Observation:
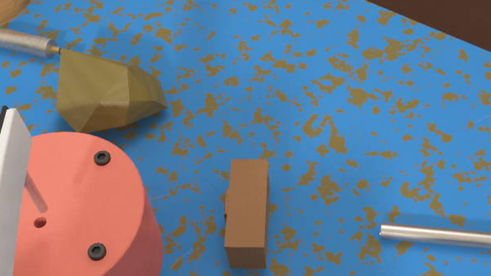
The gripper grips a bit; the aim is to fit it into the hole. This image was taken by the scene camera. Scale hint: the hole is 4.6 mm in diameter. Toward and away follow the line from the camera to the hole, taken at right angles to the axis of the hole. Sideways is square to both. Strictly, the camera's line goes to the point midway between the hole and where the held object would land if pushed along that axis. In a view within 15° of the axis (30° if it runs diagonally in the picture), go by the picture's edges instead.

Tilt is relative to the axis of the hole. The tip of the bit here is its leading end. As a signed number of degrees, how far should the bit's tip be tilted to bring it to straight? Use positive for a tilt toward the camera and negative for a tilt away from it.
+2°

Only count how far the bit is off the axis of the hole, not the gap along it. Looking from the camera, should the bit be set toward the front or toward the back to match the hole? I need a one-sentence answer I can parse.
It should be set toward the back.

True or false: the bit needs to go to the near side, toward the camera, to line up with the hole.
False

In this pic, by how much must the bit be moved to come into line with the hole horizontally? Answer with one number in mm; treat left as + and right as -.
+3.1 mm

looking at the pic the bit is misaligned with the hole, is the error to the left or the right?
to the right

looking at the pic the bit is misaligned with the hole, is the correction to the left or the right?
to the left
